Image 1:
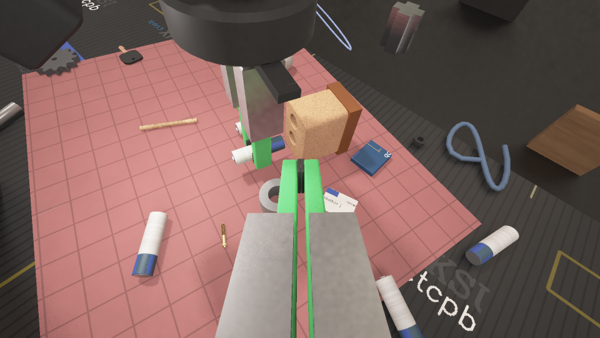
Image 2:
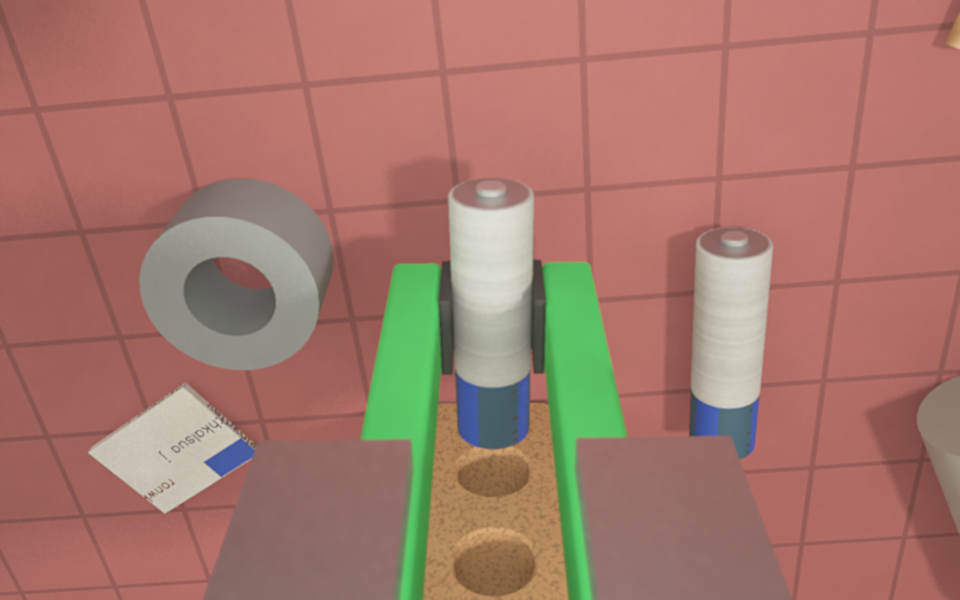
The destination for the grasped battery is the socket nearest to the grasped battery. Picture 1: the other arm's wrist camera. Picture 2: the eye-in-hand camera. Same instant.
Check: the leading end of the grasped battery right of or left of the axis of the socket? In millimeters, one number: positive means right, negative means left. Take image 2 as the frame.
0.1
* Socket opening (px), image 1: [292, 138]
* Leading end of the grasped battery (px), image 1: [282, 141]
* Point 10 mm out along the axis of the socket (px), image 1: [283, 141]
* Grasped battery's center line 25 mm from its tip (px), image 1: [258, 149]
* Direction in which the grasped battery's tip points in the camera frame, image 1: [0.89, -0.35, 0.29]
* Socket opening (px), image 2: [493, 469]
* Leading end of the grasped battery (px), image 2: [493, 427]
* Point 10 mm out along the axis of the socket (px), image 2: [492, 430]
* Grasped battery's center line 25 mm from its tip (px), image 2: [492, 319]
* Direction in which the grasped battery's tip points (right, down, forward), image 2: [0.01, 0.86, 0.50]
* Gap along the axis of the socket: 11.0 mm
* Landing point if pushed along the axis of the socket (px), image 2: [493, 469]
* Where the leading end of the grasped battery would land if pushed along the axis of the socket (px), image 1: [292, 138]
